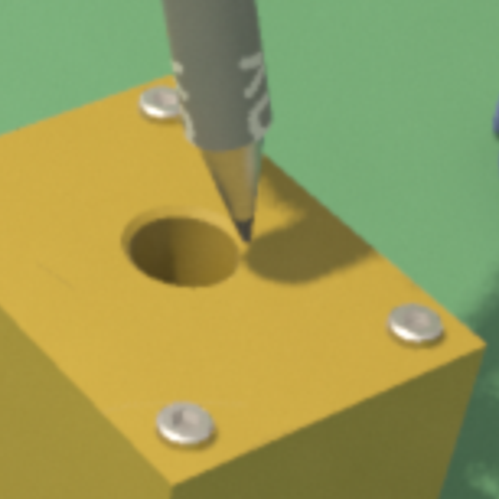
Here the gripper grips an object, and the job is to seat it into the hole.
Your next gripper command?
Tilt the object's tail end 15.4° right, pivoting on its bottom. Move the object 6.5 mm left and 3.0 mm away from the camera. Then slide it straight in.
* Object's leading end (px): (246, 240)
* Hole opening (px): (185, 245)
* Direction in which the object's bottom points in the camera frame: [0.24, 0.68, 0.70]
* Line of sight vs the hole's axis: 51.2°

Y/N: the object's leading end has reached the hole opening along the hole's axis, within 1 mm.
No
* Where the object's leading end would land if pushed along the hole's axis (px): (240, 271)
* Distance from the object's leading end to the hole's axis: 7.1 mm
